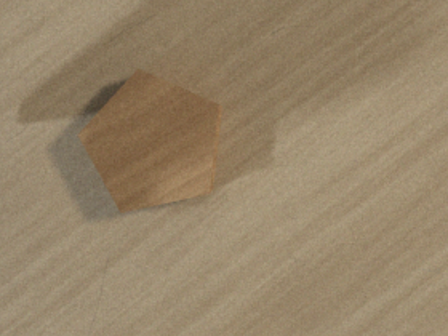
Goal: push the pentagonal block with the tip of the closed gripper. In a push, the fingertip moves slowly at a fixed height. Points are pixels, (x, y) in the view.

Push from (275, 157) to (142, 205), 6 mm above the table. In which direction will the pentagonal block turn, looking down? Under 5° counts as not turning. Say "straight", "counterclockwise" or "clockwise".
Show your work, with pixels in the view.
In the view, it goes mostly left.
The center of mass is at (156, 142).
The push's line passes below the center of mass.
Pushing left, below the center of mass, turns it clockwise.
Answer: clockwise
